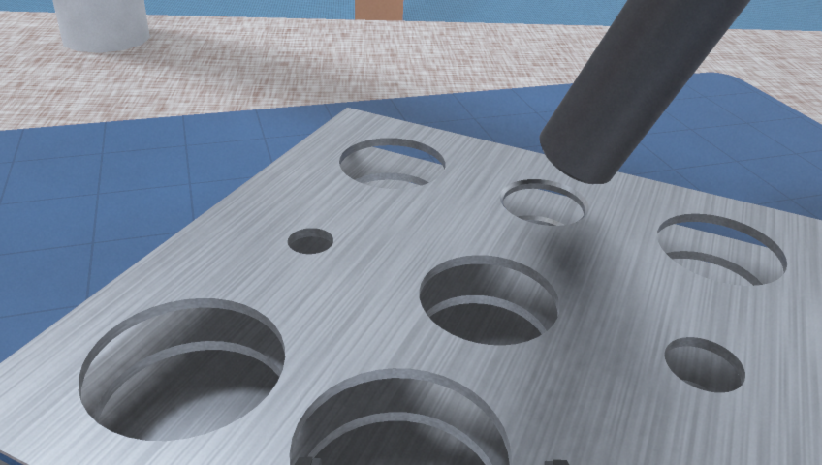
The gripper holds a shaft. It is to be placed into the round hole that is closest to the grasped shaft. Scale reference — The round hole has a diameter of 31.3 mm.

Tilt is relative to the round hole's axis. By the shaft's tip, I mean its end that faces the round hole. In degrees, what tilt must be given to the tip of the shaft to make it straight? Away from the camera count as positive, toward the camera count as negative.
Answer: -3°

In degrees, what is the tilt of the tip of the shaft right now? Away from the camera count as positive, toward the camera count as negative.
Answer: +3°

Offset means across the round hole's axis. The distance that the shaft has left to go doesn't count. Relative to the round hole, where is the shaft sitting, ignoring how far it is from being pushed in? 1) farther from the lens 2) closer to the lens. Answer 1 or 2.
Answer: 1

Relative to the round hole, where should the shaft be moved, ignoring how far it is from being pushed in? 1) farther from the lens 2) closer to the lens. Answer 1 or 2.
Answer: 2

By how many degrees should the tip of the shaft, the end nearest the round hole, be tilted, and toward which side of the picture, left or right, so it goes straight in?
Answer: 22° to the right

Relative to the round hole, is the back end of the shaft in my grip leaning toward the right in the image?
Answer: Yes

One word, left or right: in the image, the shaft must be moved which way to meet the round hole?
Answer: left

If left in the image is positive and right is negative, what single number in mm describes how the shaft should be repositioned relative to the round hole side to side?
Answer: +7.8 mm
